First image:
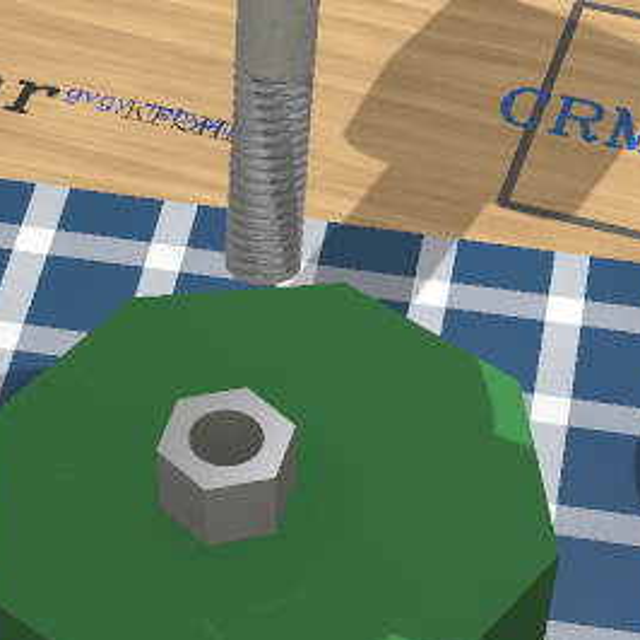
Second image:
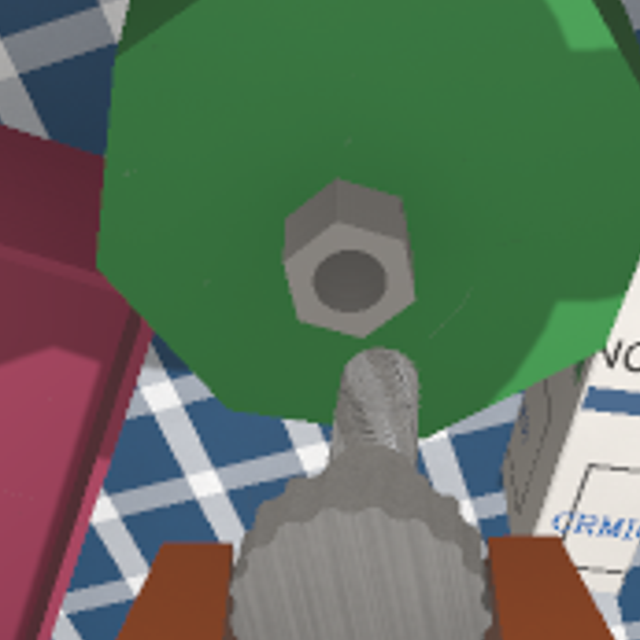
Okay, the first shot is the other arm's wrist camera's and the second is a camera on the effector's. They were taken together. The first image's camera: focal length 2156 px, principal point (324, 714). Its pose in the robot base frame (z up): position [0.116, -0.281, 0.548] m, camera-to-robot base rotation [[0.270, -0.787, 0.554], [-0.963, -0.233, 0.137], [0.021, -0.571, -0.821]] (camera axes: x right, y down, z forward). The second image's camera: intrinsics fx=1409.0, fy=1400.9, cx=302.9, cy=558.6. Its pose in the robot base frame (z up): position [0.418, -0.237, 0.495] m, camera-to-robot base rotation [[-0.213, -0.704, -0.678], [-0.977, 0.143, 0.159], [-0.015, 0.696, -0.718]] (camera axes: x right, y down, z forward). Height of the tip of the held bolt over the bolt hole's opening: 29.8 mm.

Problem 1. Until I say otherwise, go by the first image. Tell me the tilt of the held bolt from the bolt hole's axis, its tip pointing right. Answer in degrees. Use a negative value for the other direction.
-3
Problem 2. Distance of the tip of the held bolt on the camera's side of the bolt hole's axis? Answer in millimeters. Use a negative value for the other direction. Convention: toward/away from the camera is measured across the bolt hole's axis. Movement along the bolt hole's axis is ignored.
-2.3
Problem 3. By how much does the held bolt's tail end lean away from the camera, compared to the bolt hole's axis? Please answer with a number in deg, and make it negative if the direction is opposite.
14
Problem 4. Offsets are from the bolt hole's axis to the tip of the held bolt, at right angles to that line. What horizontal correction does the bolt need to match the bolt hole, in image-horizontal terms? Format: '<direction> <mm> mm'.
left 5.1 mm
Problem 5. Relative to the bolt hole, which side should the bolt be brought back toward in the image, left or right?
Left
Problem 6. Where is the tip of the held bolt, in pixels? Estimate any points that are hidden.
(262, 266)
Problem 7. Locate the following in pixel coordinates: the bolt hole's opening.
(226, 437)
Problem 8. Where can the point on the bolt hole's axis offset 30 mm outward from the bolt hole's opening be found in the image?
(222, 278)
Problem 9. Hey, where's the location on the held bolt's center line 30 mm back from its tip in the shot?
(275, 43)
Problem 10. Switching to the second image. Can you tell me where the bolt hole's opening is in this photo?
(350, 281)
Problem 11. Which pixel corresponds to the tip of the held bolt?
(379, 383)
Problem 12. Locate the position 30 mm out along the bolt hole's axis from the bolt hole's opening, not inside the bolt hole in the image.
(352, 412)
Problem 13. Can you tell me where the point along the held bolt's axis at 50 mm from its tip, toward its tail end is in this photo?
(361, 591)
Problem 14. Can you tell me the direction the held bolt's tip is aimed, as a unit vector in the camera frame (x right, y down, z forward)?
[0.08, -0.50, 0.86]
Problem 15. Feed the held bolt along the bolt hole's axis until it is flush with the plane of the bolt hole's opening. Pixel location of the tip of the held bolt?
(374, 254)
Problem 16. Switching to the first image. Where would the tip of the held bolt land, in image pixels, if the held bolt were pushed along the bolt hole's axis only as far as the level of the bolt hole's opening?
(262, 425)
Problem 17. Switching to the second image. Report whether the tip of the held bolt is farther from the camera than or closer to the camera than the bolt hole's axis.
Closer
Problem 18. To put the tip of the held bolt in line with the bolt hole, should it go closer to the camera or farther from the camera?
Farther
